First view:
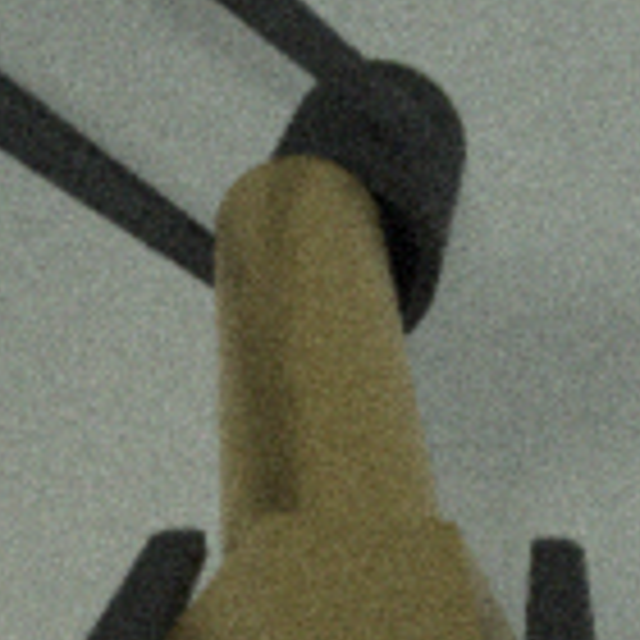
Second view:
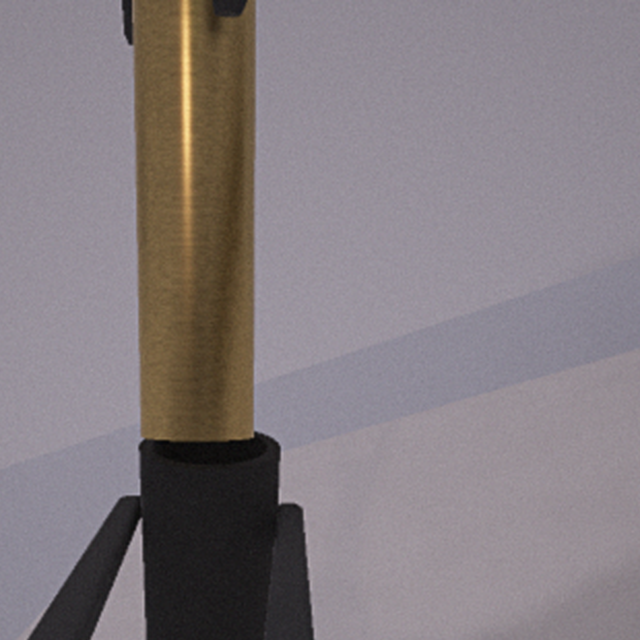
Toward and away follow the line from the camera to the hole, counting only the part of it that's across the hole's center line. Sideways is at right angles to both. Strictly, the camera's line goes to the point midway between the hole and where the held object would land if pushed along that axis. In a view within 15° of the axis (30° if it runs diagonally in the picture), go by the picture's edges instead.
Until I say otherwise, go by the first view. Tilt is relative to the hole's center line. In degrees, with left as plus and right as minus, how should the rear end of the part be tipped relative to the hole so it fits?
+13°
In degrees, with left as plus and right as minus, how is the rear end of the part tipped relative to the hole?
-13°
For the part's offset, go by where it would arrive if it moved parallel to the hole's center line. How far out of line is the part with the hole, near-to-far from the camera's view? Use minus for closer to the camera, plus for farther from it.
-2.5 mm
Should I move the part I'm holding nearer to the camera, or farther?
I should move it farther.
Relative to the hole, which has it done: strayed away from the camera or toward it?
toward
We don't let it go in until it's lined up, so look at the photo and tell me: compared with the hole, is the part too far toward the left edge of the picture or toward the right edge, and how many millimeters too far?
Toward the left edge, 5.2 mm
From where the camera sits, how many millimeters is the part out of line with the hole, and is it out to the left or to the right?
5.2 mm, to the left
